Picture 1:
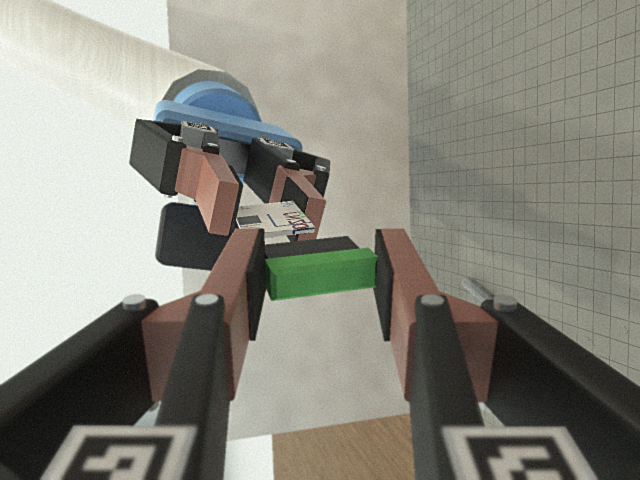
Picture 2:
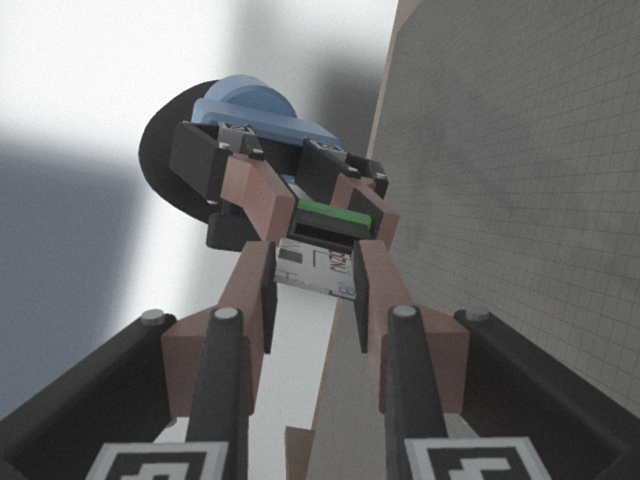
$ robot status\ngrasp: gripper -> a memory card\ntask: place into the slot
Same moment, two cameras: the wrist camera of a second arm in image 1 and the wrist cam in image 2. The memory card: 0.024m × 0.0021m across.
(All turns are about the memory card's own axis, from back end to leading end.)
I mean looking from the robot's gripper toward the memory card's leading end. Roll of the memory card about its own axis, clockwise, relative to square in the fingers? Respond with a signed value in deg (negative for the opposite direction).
+16.4
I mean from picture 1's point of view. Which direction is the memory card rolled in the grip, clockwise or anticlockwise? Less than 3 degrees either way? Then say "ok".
anticlockwise
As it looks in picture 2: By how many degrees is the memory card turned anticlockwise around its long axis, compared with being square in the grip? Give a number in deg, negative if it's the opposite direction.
-16.4
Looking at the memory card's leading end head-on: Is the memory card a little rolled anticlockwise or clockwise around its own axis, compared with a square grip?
anticlockwise
